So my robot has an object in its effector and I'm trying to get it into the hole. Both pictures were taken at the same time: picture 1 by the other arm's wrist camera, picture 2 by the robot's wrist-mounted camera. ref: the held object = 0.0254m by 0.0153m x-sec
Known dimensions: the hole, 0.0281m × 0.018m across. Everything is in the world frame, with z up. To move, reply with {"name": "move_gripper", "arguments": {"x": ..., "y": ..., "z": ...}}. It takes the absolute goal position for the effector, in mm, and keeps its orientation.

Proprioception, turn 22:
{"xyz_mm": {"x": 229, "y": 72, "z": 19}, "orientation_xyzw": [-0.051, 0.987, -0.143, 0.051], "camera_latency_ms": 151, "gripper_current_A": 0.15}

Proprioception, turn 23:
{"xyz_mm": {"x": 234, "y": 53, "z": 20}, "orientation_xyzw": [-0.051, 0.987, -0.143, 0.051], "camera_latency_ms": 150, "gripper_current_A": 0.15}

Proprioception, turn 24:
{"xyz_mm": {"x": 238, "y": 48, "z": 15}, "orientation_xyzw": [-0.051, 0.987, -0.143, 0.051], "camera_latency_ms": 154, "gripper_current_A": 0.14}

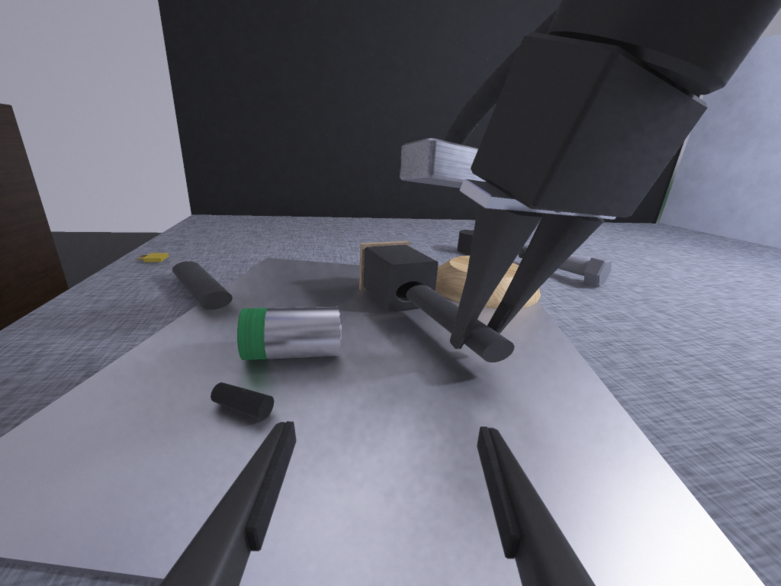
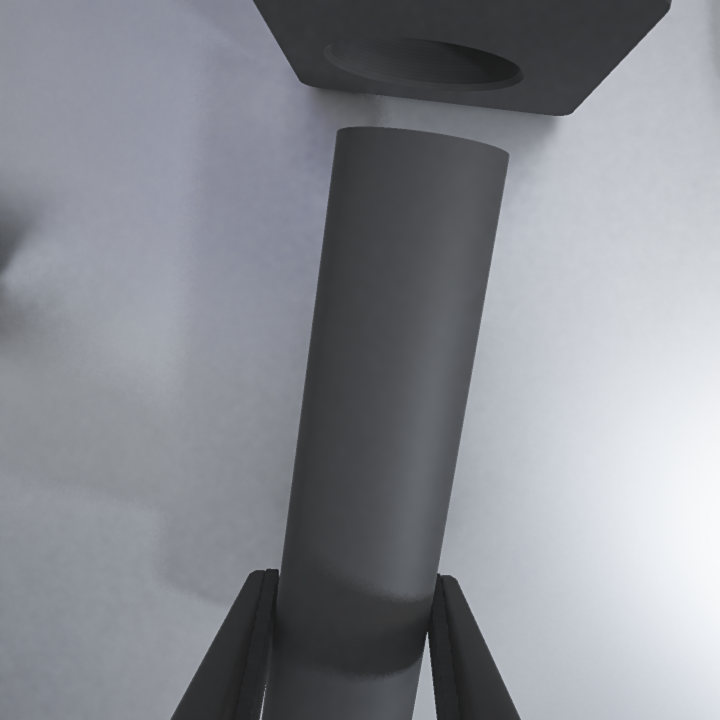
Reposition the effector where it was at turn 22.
{"name": "move_gripper", "arguments": {"x": 229, "y": 72, "z": 19}}
